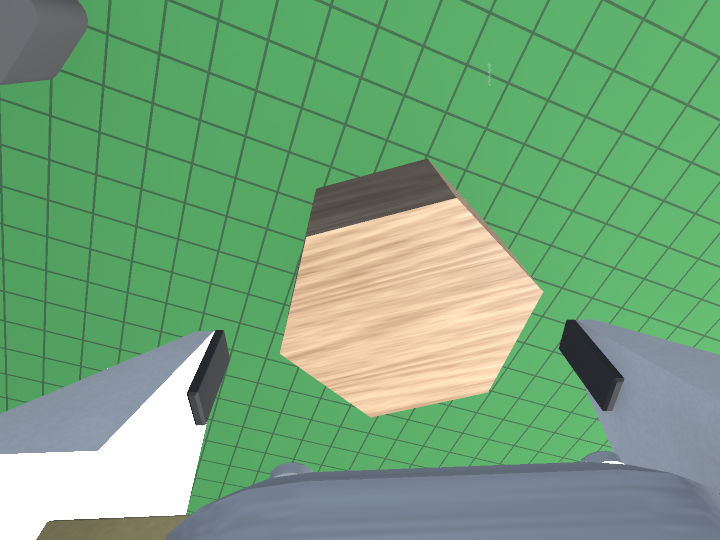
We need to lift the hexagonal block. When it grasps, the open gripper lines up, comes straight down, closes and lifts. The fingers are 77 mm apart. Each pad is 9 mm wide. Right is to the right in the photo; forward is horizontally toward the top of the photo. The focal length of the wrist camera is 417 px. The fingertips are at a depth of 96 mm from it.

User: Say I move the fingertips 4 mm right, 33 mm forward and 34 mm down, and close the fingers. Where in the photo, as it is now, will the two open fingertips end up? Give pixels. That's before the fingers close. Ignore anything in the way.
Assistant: (257, 162) and (547, 156)

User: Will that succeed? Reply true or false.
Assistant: false
